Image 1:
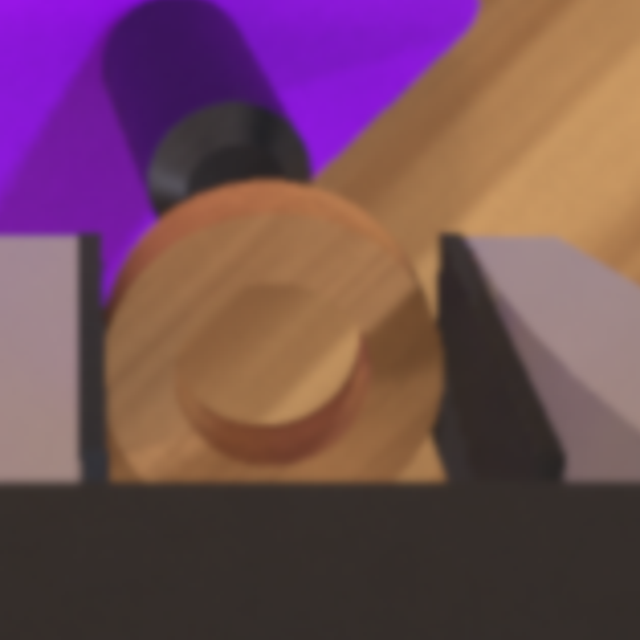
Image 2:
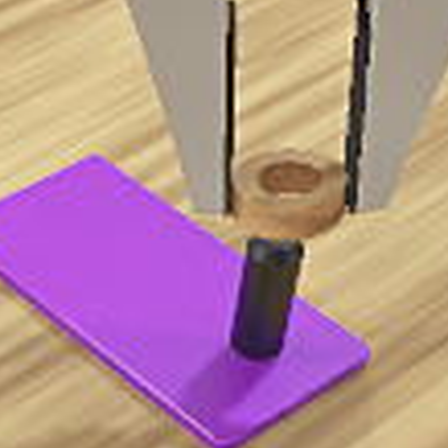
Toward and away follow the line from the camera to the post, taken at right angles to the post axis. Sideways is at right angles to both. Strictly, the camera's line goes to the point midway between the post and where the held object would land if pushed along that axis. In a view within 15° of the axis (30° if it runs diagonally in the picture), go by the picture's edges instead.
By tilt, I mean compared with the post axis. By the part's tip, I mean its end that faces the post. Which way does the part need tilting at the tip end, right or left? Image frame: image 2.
Left
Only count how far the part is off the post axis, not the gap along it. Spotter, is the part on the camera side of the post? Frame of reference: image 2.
Yes
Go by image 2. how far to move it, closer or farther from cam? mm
farther, 5.0 mm
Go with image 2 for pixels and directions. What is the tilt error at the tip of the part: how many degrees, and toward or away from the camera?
4° toward the camera
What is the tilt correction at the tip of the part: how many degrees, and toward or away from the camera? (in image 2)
4° away from the camera
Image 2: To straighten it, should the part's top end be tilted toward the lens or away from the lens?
Toward the lens, 4 degrees.
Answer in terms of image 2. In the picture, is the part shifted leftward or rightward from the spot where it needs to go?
It's shifted rightward.
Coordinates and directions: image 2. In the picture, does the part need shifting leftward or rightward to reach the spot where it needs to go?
It needs shifting leftward.
